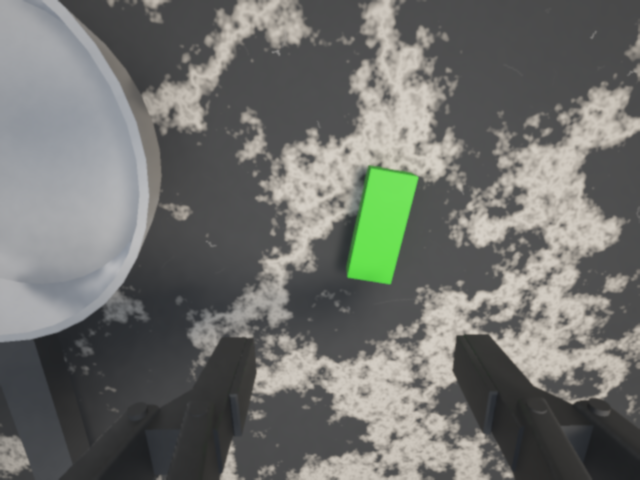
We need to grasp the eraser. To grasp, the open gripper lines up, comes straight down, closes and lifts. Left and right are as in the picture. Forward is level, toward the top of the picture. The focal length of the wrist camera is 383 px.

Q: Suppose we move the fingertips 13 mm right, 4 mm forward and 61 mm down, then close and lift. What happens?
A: It's held firmly, and lifts cleanly.

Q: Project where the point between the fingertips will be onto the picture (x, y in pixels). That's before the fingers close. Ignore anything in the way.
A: [371, 270]

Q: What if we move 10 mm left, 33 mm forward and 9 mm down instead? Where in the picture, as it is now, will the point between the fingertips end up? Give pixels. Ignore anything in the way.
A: [325, 253]

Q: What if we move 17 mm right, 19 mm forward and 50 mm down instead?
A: [384, 250]

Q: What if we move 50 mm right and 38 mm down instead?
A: [462, 300]

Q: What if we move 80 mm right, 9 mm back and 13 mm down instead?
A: [563, 354]

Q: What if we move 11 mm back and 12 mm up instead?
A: [356, 406]

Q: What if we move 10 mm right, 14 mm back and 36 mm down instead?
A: [370, 331]
